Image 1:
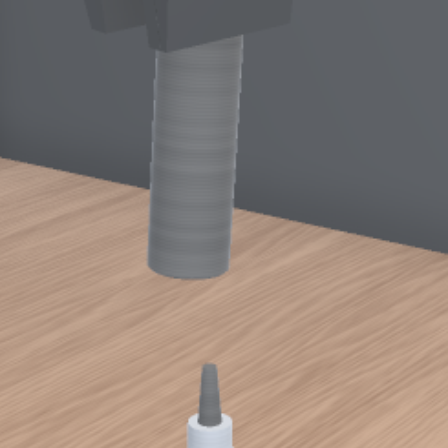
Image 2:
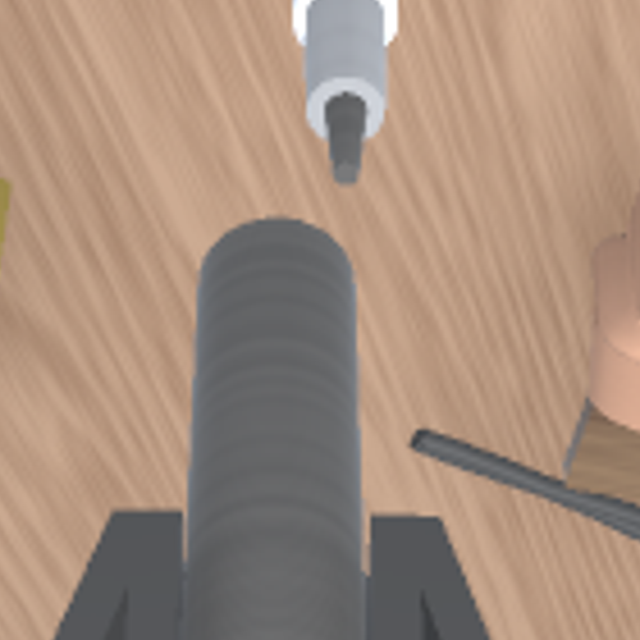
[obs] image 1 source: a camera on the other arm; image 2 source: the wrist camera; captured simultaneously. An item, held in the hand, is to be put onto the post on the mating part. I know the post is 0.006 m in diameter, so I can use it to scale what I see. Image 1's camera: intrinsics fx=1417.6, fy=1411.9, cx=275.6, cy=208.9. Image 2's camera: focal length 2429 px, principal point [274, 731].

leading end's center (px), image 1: [188, 267]
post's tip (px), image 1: [209, 366]
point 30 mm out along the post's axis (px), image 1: [207, 127]
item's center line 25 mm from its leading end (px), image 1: [198, 64]
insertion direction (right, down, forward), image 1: [-0.01, 0.95, 0.30]
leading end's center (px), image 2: [276, 282]
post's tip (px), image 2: [346, 174]
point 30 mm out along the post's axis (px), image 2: [347, 477]
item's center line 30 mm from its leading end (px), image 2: [273, 592]
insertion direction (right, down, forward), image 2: [0.02, -0.74, 0.67]
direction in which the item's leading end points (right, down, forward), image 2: [0.01, -0.70, 0.71]
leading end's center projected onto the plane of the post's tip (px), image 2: [279, 175]
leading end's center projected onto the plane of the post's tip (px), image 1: [189, 354]

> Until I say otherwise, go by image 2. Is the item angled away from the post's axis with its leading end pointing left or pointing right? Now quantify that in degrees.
left, 1°

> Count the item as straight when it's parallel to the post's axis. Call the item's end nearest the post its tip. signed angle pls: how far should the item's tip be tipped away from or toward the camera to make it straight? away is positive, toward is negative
-4°

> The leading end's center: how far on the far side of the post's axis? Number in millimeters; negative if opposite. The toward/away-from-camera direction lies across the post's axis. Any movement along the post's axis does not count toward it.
0.1

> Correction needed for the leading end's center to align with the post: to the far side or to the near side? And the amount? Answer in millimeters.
near side, 0.1 mm

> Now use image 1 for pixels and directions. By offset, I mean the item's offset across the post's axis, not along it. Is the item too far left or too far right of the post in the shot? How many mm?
Left, 2.5 mm
